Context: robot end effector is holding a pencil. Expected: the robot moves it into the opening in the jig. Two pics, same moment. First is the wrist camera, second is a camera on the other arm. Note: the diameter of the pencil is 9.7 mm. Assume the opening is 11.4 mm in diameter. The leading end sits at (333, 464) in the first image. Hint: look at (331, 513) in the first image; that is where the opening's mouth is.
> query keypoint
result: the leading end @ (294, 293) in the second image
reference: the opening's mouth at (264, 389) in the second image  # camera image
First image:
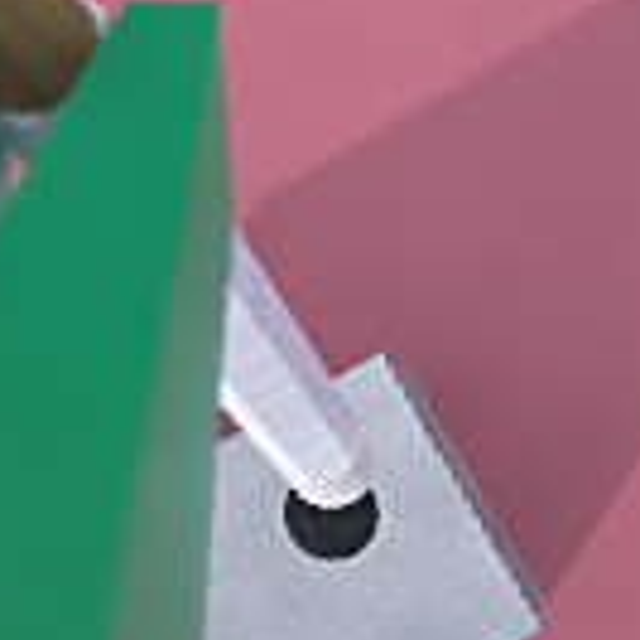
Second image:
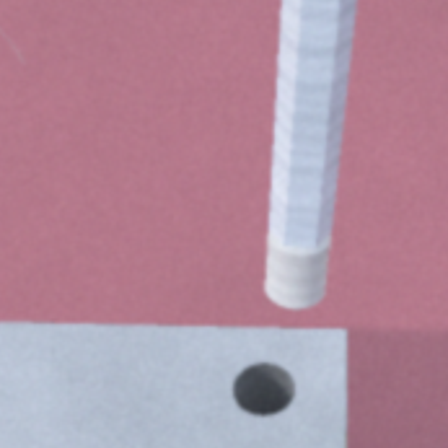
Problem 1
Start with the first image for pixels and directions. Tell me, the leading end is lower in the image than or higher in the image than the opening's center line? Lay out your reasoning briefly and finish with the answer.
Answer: Leading end at (333, 464), opening at (331, 513)
Gap along the axis ≈ 23.6 mm
Pushed straight in, it lands at (356, 464)
Its miss has a component of 50.1 px toward the top of the picture
Scale that way ≈ 8.34 px/mm
Offset = 50.1 / 8.34 = 6.0 mm
=> higher
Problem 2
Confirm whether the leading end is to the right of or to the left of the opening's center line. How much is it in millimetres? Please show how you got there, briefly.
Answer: Leading end at (333, 464), opening at (331, 513)
Gap along the axis ≈ 23.6 mm
Pushed straight in, it lands at (356, 464)
Its miss has a component of 24.4 px to the right
Scale that way ≈ 8.36 px/mm
Offset = 24.4 / 8.36 = 2.9 mm
=> 2.9 mm right
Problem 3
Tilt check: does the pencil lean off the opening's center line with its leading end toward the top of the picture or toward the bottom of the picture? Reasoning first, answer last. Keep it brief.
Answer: Leading end at (333, 464)
50 mm back along its center line: (234, 332)
If it were straight, that would be at (263, 465)
The difference has a component of 132.5 px toward the top of the picture
At about 12.1 px/mm, that's 132.5 / 12.1 = 11.0 mm
Its tail end leans asin(11.0 / 50) = 13° that way, so its leading end points toward the bottom of the picture
=> down
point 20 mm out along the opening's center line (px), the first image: (310, 518)
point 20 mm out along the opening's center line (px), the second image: (260, 324)
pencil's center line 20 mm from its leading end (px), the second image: (303, 191)
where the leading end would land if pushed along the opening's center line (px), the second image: (295, 372)
